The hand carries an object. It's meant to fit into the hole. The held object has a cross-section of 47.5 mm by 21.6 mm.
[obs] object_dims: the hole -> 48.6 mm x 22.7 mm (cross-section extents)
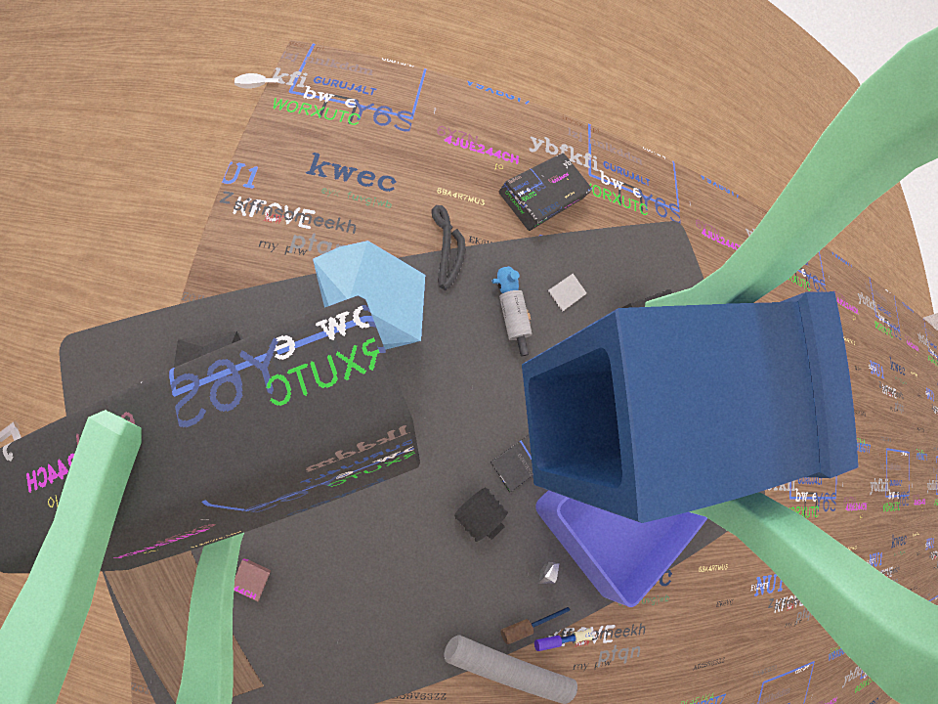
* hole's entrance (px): [564, 421]
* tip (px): [397, 397]
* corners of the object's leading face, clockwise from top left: [364, 294], [412, 418], [420, 463], [389, 385]
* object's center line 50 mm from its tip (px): [163, 486]
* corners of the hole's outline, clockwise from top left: [527, 379], [607, 344], [623, 490], [536, 469]
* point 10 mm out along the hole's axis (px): [516, 427]
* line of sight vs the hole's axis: 71 degrees
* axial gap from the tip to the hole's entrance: 32.4 mm
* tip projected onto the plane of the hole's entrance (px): [565, 382]
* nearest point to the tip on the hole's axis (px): [401, 438]
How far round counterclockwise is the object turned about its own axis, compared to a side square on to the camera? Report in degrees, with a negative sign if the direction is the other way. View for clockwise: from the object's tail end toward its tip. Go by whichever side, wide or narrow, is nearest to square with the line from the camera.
16
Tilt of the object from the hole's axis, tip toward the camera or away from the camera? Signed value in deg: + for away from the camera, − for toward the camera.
1
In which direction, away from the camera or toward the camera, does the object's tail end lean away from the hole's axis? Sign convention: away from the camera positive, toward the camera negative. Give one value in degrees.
-1
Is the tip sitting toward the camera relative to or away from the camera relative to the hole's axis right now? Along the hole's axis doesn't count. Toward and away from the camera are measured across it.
toward
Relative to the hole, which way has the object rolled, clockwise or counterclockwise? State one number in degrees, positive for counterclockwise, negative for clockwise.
12
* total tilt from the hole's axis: 17 degrees
